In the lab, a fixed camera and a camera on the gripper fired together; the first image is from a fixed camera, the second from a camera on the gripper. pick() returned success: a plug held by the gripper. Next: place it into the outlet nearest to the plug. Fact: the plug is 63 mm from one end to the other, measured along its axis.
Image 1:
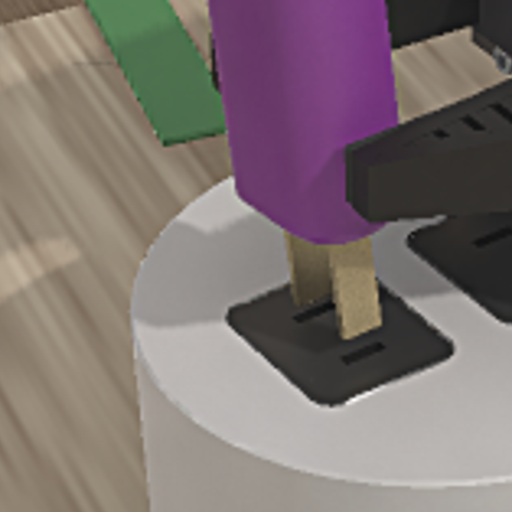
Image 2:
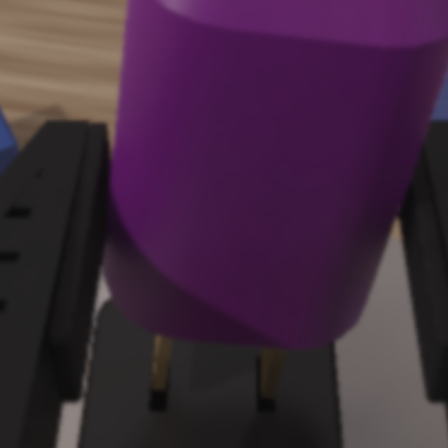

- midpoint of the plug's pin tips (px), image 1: (337, 315)
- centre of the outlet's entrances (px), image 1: (338, 332)
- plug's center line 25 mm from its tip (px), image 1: (317, 166)
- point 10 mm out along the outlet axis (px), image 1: (335, 276)
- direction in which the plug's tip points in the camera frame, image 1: [0.13, 0.87, 0.47]
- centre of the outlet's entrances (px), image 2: (212, 382)
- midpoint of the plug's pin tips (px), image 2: (213, 369)
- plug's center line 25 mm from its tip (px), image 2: (242, 233)
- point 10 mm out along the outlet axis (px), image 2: (213, 334)
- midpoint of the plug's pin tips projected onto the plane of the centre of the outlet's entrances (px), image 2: (213, 382)
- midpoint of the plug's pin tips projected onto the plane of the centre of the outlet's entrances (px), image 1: (338, 332)
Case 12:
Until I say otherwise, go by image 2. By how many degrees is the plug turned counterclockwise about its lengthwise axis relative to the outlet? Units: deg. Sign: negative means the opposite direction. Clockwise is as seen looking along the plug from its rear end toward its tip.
0
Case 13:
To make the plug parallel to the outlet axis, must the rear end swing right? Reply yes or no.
no
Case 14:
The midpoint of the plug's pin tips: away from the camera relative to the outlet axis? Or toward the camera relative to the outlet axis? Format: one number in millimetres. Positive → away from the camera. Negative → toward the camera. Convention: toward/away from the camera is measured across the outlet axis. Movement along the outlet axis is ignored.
0.0
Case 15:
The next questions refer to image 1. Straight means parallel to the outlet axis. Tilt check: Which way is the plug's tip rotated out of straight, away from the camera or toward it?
The tip is rotated 5° toward the camera.
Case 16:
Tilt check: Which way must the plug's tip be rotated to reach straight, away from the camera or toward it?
The tip must be rotated 5° away from the camera.
